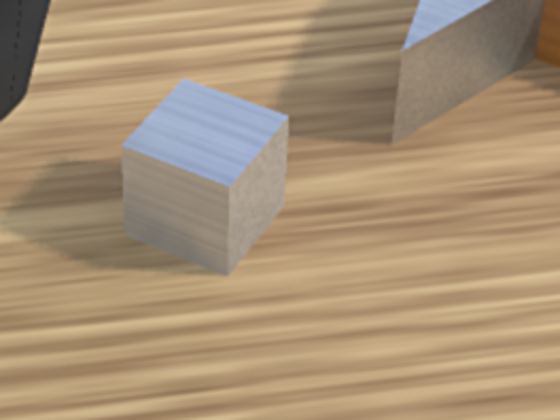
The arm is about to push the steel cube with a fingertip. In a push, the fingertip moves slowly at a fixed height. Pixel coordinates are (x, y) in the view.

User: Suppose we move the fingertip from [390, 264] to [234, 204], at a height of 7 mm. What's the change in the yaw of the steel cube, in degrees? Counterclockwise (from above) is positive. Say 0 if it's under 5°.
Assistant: 0
